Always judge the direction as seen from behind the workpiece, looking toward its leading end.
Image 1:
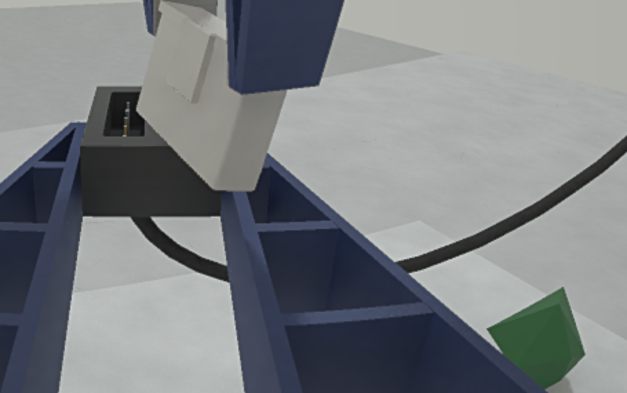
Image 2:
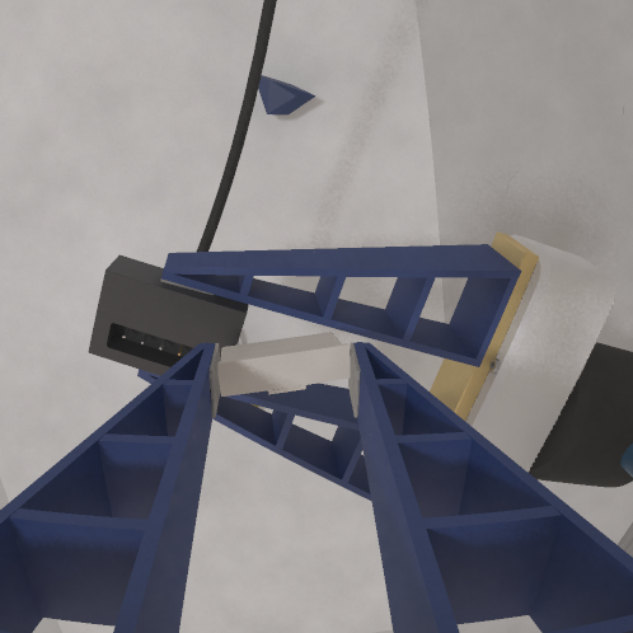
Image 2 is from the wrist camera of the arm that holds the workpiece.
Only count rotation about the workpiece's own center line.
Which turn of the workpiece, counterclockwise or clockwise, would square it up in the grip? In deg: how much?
Clockwise, 7 degrees
